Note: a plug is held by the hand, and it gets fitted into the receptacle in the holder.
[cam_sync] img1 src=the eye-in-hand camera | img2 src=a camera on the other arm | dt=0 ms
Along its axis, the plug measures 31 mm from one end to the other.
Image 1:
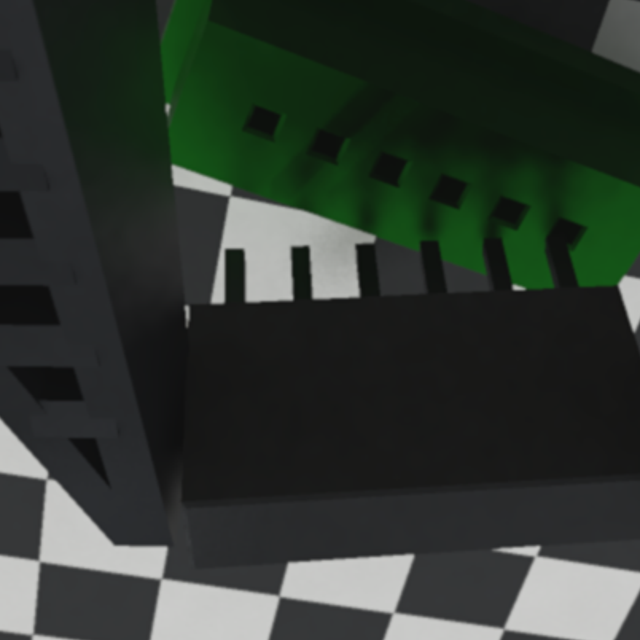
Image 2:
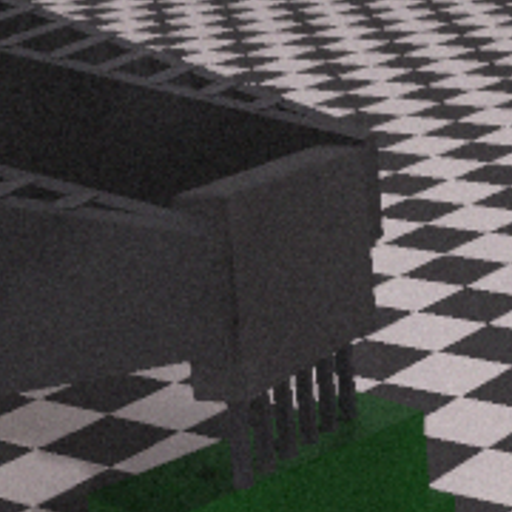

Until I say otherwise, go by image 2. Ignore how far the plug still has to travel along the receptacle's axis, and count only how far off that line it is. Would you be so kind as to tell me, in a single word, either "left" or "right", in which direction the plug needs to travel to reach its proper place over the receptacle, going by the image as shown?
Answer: left
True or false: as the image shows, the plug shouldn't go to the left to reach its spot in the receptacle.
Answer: False
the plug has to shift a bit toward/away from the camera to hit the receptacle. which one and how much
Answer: away, 4 mm
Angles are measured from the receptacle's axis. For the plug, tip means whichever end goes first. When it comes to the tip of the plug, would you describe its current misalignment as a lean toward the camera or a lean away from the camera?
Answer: Toward
